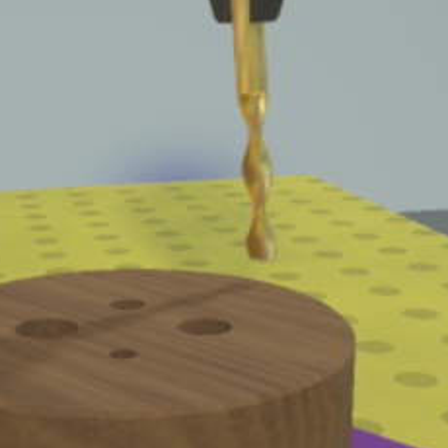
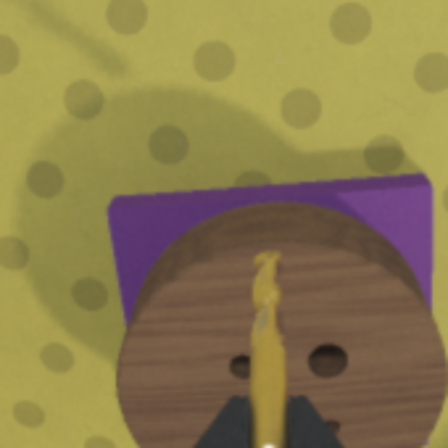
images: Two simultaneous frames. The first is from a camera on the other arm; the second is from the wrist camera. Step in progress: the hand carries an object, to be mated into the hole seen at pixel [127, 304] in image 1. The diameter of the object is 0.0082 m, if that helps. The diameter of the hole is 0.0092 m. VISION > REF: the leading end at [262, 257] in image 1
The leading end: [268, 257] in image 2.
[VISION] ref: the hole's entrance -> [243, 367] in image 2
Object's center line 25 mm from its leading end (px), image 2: [268, 306]
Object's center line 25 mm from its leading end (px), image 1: [256, 167]
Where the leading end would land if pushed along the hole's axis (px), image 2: [268, 247]
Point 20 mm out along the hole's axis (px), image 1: [125, 228]
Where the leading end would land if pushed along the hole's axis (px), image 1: [261, 281]
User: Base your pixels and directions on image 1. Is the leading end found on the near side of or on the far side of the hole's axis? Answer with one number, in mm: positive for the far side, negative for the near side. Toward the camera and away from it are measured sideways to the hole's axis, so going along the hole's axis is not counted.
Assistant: 22
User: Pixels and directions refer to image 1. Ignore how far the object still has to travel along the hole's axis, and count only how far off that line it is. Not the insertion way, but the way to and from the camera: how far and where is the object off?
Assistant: 22 mm too far from the camera
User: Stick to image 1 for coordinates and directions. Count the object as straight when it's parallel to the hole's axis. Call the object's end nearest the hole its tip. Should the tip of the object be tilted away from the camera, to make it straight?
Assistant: No
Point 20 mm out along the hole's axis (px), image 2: [241, 403]
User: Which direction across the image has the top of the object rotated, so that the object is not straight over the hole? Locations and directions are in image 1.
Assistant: Left
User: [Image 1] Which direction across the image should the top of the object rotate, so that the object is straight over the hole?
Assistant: Right
